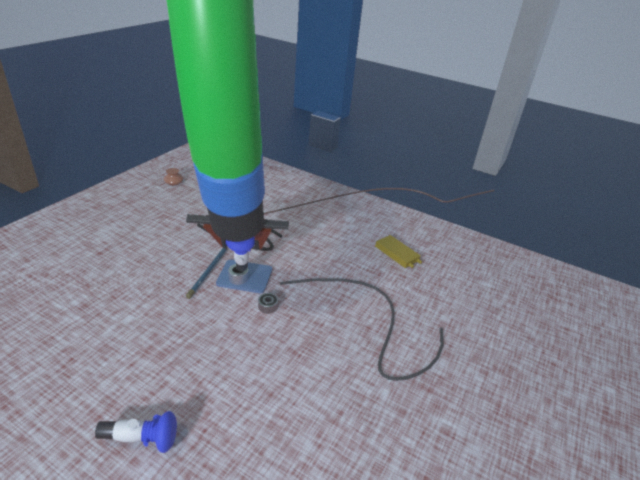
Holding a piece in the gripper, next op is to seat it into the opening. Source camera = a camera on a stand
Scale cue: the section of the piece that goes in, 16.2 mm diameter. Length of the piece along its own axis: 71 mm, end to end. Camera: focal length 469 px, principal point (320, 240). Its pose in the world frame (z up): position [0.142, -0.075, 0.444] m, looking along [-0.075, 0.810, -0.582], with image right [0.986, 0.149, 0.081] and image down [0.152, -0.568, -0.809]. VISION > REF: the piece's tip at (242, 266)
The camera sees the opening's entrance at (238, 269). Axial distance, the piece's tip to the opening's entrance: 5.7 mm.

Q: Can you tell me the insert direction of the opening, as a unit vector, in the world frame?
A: [0.00, 0.00, -1.00]

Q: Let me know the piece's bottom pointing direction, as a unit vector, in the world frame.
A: [-0.08, 0.30, -0.95]

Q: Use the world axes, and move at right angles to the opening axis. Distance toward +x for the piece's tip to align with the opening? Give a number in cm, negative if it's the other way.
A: -0.50

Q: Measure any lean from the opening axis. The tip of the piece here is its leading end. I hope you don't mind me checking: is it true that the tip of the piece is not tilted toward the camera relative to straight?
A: Yes
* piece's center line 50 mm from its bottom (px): (241, 246)
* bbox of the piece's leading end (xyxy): [236, 262, 247, 271]
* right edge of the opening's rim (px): (244, 269)
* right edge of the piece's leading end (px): (247, 266)
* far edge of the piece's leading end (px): (241, 262)
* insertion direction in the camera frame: [-0.08, 0.81, 0.58]
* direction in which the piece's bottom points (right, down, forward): [-0.11, 0.59, 0.80]
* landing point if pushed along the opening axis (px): (242, 269)
